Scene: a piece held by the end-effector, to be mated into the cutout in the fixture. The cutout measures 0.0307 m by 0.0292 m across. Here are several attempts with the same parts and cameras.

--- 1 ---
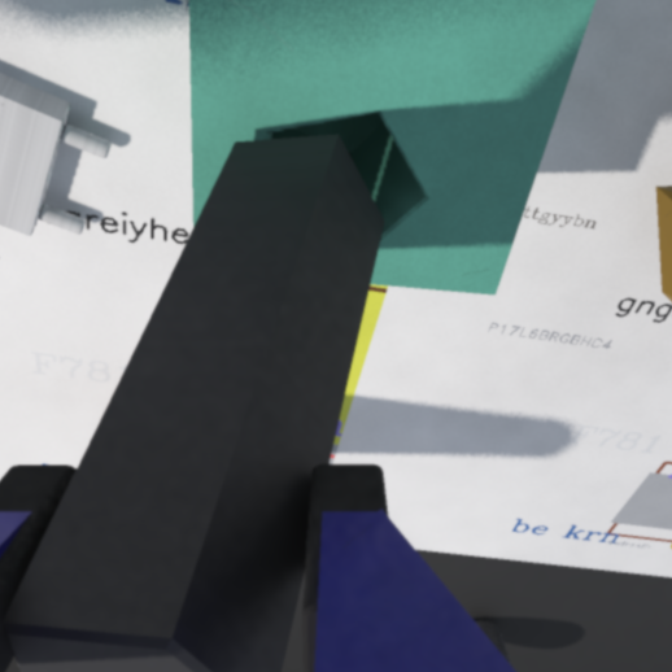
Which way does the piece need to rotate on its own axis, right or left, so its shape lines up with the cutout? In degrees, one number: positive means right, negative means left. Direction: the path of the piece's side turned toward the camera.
-2
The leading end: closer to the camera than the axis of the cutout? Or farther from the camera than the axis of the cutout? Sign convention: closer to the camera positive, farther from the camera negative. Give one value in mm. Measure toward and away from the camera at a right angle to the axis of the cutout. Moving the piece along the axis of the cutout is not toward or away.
1
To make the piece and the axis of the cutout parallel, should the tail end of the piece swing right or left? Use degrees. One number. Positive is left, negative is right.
-10
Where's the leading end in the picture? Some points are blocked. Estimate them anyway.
[301, 199]
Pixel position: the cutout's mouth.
[337, 189]

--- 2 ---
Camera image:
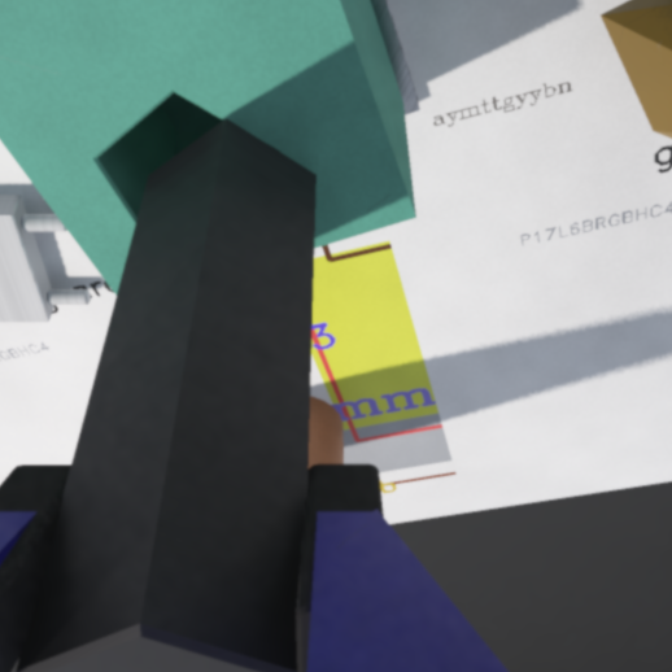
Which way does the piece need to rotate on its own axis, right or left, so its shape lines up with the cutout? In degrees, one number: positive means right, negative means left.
-2
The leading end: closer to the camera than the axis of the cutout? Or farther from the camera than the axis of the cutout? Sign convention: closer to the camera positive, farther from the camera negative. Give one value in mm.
-1
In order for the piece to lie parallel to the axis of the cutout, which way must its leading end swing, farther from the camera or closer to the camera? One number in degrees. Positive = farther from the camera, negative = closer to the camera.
-1
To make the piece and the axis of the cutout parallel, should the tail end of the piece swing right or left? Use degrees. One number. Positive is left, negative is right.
0
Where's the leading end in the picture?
[235, 195]
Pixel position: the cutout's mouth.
[191, 181]
